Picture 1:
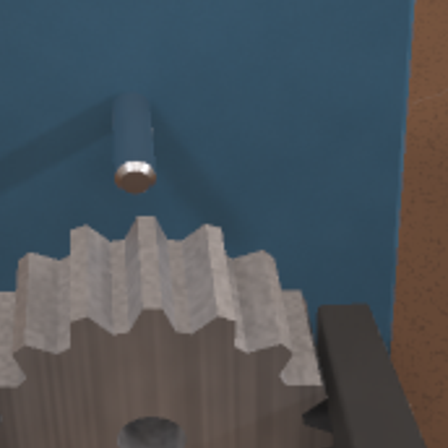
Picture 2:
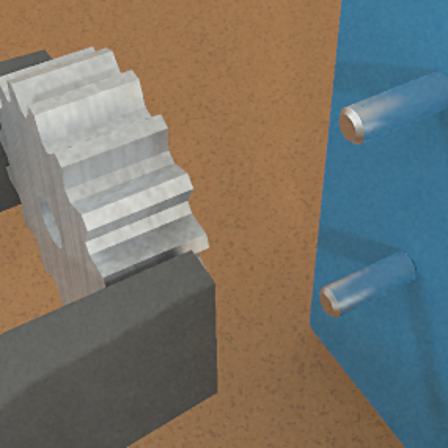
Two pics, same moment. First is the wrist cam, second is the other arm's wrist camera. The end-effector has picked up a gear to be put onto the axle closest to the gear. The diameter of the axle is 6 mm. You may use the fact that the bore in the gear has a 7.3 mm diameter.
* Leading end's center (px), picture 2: (141, 185)
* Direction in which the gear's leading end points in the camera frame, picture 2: [0.87, -0.35, 0.35]
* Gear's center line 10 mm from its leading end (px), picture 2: (71, 212)
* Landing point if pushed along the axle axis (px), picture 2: (350, 103)
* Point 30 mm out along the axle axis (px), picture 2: (166, 200)

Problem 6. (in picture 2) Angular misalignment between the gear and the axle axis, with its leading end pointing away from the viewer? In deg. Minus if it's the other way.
0
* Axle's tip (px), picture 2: (347, 127)
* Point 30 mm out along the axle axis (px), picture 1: (146, 348)
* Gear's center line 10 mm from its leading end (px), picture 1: (150, 416)

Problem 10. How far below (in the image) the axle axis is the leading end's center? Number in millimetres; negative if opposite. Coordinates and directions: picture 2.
-3.1
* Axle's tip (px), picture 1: (135, 182)

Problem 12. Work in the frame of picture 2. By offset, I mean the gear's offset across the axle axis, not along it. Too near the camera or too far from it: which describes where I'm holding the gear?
Too near the camera.
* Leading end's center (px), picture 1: (145, 343)
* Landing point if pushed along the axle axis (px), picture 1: (133, 156)
